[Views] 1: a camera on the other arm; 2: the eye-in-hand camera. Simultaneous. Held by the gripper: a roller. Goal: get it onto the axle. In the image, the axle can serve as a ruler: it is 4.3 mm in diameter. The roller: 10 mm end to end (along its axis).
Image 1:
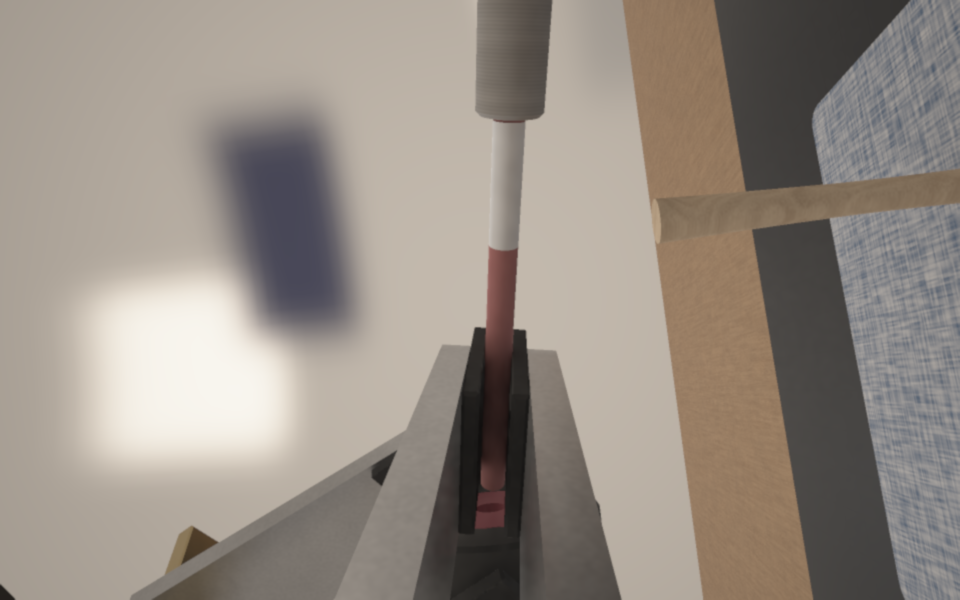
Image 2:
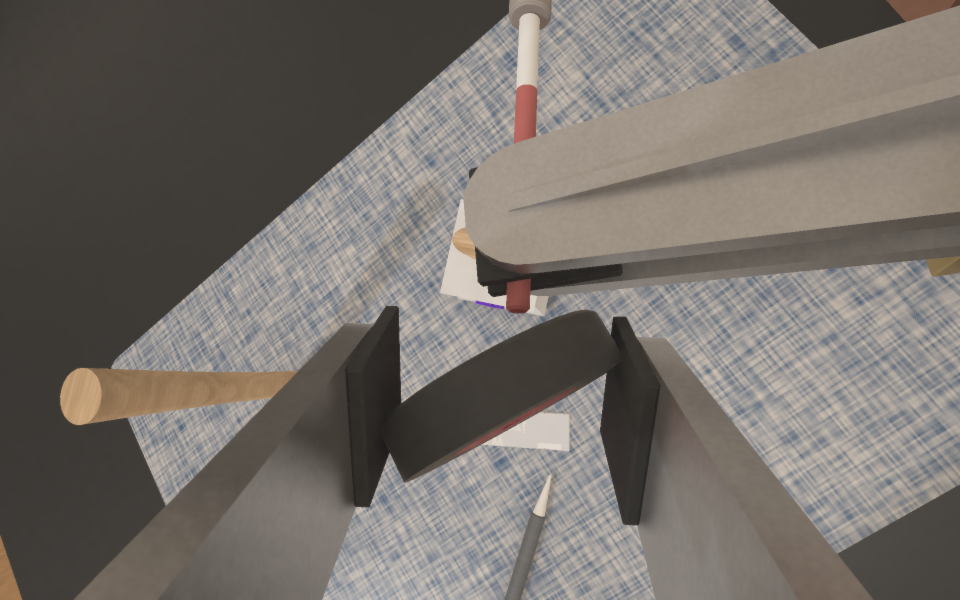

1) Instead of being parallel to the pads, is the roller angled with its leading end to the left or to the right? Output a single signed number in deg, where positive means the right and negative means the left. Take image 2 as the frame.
-32
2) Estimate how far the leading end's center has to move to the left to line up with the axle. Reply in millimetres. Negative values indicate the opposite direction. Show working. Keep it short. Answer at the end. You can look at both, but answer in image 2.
Leading end at [488, 370], axle at [517, 311]
Gap along the axis ≈ 10.9 mm
Pushed straight on, it lands at [492, 311]
Its miss has a component of 25.5 px to the left
Scale that way ≈ 5.52 px/mm
Offset = 25.5 / 5.52 = 4.6 mm
So: -4.6
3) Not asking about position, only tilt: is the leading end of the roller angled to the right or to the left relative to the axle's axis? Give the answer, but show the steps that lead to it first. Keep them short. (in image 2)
Leading end at [488, 370]
10 mm back along its center line: [516, 421]
If it were straight, that would be at [485, 428]
The difference has a component of 30.4 px to the right
At about 5.81 px/mm, that's 30.4 / 5.81 = 5.2 mm
Its rear end leans asin(5.2 / 10) = 31° that way, so its leading end points to the left
So: left
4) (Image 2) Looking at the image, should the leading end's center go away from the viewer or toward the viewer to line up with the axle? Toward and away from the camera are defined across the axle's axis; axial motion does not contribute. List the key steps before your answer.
Image 2: leading end at [488, 370], axle at [517, 311]
Image 1: leading end at [490, 507], axle at [492, 484]
Let g be the gap along the axis, d the offset away from image 2's camera, and s the offset to the right in image 2
s ≈ -4.6 mm
In image 2 it looks 10.7 mm out along the axis: 0.97 g + 0.26 d + 0.01 s = 10.7
In image 1 it looks -0.2 mm across the axis (right is positive): 0.97 d + 0.25 s = -0.2
Solving: g = 10.8 mm, d = 1.0 mm
So: toward
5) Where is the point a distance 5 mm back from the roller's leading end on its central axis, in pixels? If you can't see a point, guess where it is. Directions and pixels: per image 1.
[492, 533]
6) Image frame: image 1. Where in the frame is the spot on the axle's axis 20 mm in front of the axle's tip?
[489, 559]
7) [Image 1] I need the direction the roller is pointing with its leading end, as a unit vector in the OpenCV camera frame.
[-0.09, -0.99, 0.08]
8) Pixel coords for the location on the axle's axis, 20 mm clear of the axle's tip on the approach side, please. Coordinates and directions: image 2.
[513, 424]
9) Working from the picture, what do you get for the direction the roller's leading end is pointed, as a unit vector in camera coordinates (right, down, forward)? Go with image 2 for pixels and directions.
[-0.47, -0.84, 0.25]
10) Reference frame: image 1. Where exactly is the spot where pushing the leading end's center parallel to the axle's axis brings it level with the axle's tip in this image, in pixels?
[492, 465]
